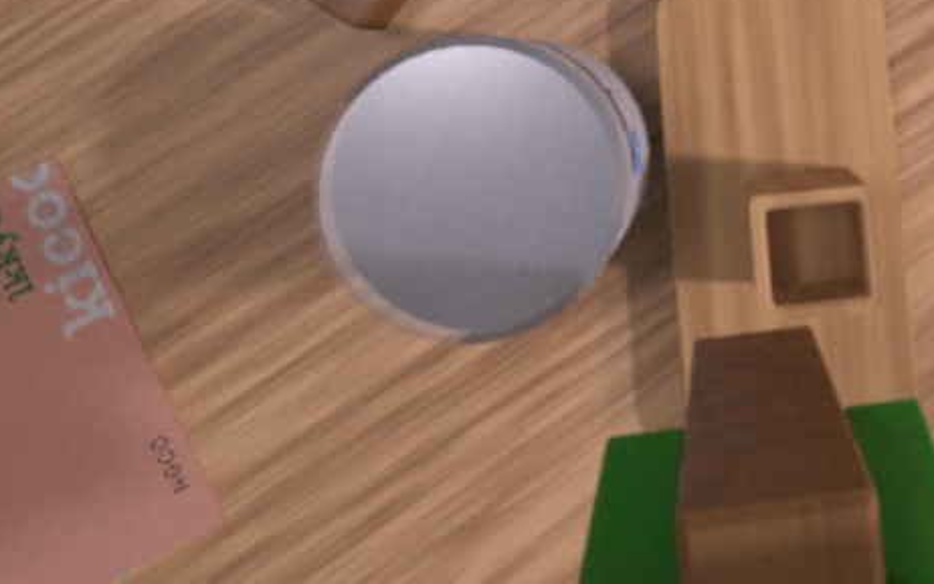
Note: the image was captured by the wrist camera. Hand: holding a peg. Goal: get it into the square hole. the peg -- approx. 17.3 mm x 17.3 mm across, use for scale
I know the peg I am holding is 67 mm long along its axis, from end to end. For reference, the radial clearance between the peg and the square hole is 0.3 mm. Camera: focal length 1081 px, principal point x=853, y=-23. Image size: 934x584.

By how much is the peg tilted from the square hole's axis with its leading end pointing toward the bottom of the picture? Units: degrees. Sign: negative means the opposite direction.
2
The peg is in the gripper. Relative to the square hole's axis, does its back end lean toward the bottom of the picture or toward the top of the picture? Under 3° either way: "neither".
neither
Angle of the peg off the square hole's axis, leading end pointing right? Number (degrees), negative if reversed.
-1
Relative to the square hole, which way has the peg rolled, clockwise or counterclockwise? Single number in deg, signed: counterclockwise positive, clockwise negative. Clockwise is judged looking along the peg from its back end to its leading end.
0
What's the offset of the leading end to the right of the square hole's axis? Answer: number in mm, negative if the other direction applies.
-12
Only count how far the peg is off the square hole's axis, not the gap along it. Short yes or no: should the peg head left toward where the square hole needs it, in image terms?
No
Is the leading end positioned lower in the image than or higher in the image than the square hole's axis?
lower
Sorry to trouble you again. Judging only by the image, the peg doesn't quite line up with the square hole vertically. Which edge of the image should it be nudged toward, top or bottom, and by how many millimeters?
Top, 12 mm
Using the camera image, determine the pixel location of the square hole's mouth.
x=816, y=253
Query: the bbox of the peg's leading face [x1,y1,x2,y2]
[700, 331, 814, 453]
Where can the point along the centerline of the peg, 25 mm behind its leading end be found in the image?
x=765, y=448
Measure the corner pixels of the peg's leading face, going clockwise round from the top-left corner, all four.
x=700, y=344, x=805, y=331, x=814, y=438, x=708, y=453
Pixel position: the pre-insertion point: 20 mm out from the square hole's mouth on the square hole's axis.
x=825, y=275
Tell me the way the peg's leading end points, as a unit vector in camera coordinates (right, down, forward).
[-0.12, 0.10, 0.99]
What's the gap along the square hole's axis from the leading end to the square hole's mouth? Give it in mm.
Can't tell exactly when looking along the axis: about 40 to 61 mm. A side view would help.
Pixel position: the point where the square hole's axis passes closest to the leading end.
x=839, y=306
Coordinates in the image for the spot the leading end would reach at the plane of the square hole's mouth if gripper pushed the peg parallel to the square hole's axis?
x=752, y=319
